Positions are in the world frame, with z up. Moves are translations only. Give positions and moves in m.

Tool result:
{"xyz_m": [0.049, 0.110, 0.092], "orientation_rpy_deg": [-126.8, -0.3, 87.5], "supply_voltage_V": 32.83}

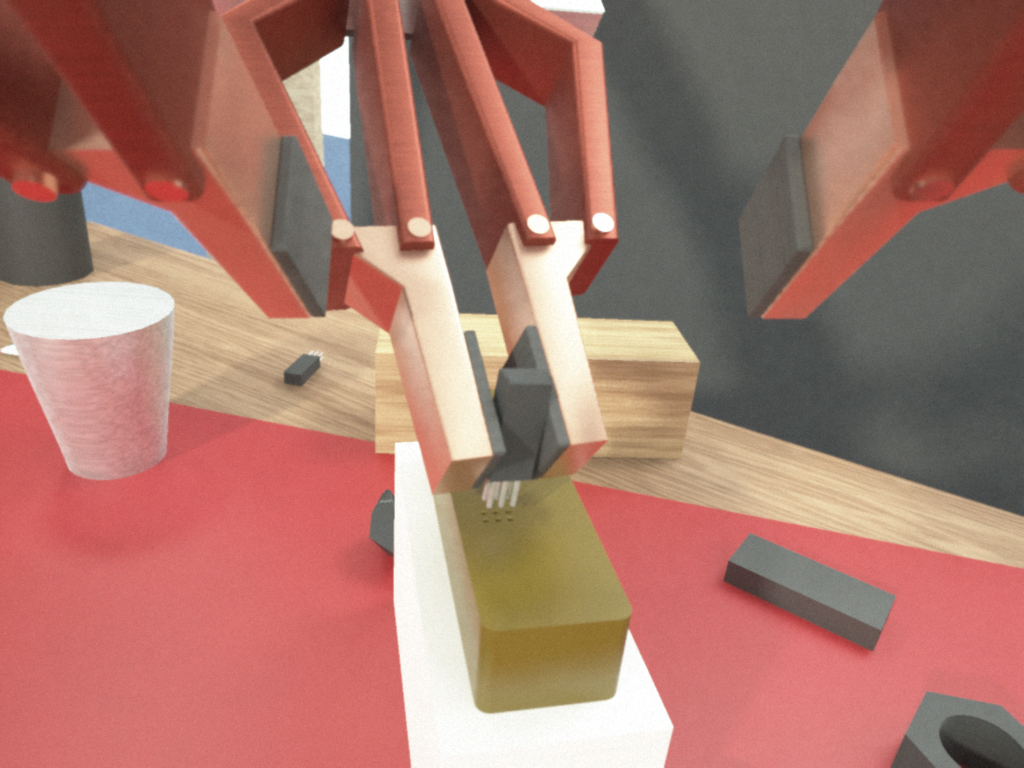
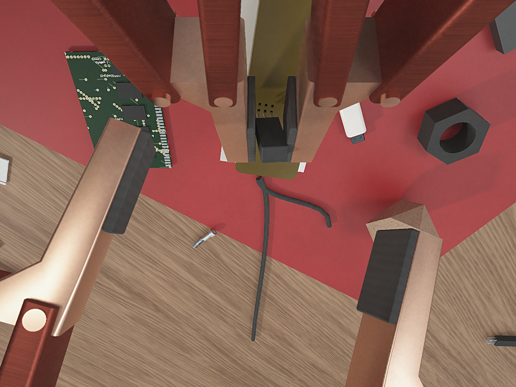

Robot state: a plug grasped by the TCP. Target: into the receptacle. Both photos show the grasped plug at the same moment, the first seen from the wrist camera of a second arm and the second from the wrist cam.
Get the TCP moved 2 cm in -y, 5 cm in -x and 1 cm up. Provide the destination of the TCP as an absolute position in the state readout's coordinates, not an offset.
[-0.001, 0.090, 0.102]
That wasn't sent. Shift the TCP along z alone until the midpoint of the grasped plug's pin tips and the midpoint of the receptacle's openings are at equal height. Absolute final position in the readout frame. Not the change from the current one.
[0.049, 0.110, 0.087]
